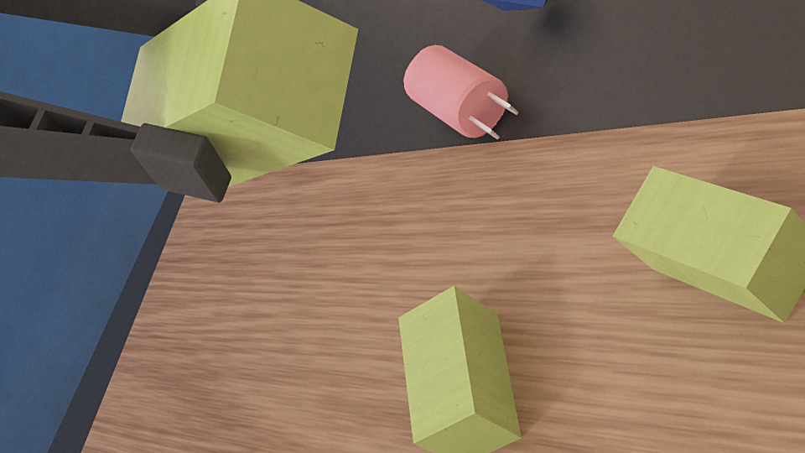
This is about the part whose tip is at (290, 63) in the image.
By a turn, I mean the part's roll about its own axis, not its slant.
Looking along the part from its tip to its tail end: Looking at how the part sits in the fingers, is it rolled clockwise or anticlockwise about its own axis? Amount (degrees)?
9 degrees anticlockwise
